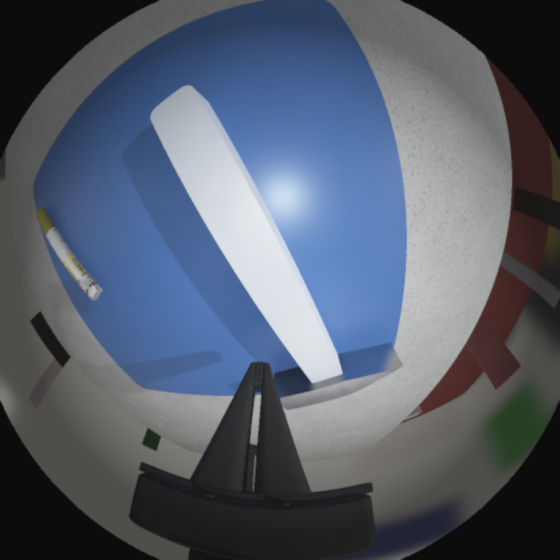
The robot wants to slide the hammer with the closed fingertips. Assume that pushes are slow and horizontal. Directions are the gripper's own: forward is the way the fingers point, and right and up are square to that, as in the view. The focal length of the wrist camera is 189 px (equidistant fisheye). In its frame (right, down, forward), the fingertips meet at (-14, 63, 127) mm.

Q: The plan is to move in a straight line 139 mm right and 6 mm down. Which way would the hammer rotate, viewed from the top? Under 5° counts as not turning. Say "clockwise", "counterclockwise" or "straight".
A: straight

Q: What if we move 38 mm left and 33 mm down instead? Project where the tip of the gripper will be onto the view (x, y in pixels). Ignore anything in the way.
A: (220, 384)

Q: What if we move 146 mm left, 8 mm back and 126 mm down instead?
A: (162, 409)
